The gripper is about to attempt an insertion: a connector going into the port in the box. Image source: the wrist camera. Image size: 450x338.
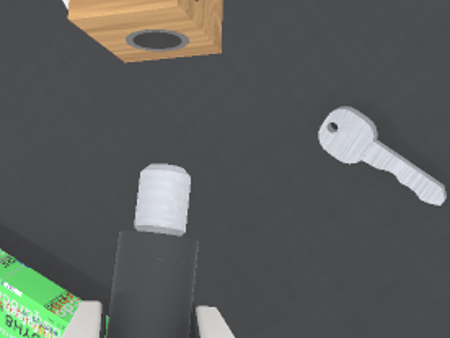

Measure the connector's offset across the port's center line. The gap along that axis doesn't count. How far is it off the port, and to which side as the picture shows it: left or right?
3 mm to the right
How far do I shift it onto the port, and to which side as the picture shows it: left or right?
3 mm to the left
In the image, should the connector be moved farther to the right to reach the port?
No
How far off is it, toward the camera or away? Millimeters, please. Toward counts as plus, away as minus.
+3 mm
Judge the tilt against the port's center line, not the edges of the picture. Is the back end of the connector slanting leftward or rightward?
It slants leftward.
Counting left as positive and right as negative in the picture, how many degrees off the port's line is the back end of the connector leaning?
5°
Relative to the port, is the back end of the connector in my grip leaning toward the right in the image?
No
